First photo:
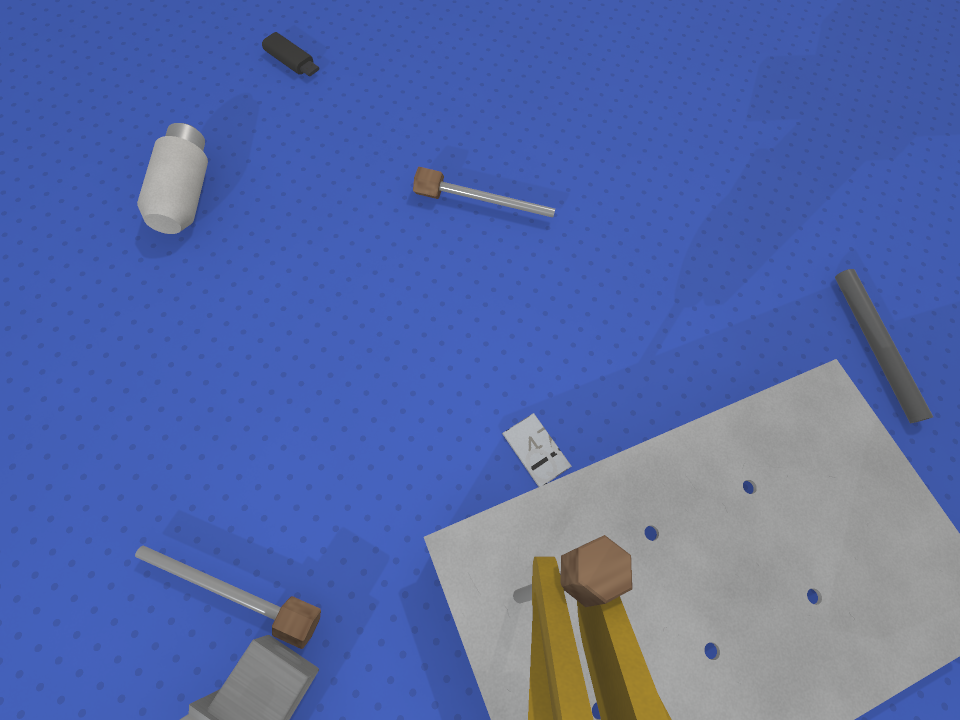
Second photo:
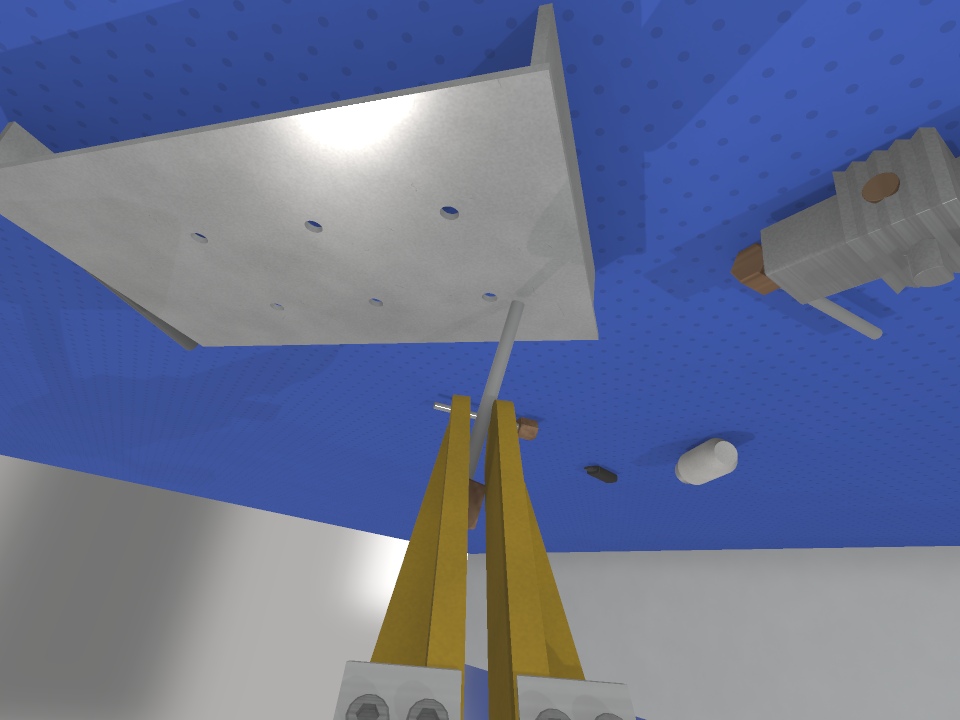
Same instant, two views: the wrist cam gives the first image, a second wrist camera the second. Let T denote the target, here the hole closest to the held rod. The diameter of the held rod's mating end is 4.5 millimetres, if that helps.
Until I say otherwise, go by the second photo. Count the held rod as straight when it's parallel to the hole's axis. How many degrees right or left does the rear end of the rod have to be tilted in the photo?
9° right.
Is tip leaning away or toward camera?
toward
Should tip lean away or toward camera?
away
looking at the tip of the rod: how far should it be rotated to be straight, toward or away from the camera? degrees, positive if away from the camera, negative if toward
+6°
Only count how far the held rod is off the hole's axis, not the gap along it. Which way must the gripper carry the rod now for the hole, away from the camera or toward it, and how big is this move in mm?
Away from the camera, 3.1 mm.
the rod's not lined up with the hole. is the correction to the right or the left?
to the left
